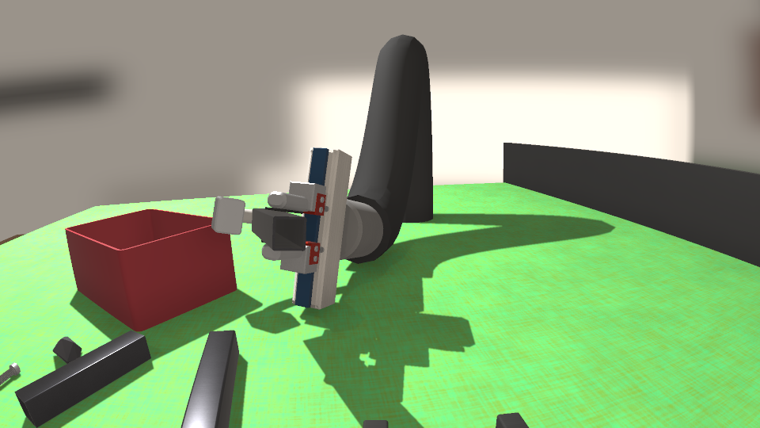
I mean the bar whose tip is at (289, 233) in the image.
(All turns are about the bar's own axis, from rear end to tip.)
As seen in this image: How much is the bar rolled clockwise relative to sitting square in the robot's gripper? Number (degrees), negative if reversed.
-5
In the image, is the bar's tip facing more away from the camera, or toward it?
toward
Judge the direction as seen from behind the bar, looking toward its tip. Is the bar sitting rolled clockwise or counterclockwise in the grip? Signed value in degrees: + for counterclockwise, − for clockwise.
-5
